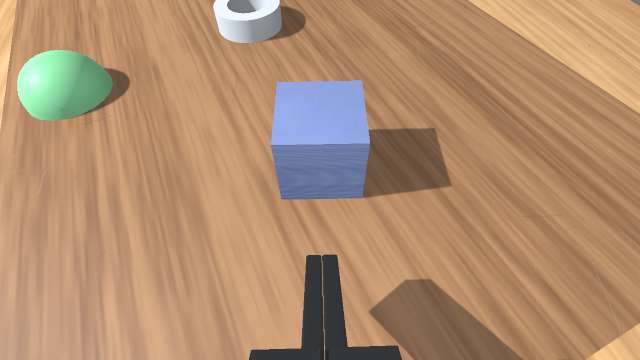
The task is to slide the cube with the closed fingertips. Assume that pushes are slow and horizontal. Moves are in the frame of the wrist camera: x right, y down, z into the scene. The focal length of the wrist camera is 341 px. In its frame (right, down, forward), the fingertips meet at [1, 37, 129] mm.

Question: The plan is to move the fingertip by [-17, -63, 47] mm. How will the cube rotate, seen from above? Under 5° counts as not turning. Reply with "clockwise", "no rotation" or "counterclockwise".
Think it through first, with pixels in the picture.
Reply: The push goes from [322, 278] to [288, 130].
In the picture, it goes mostly up.
The center of mass is at [320, 141]. Projected to the push's height, it's at [320, 129].
The push's line passes left of the center of mass.
Pushing up, left of the center of mass, turns it clockwise.
Answer: clockwise

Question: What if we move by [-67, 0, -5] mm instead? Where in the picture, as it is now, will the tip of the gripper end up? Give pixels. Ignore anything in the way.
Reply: [137, 283]

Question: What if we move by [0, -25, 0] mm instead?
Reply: [322, 211]
